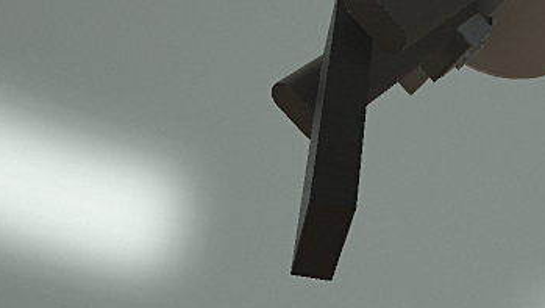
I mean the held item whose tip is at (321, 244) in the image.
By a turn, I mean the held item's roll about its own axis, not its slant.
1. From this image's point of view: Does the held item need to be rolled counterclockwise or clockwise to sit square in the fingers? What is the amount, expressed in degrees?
20 deg clockwise
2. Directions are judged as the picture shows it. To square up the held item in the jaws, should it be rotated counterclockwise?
No
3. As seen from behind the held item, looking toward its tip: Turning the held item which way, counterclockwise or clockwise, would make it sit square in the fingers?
Counterclockwise
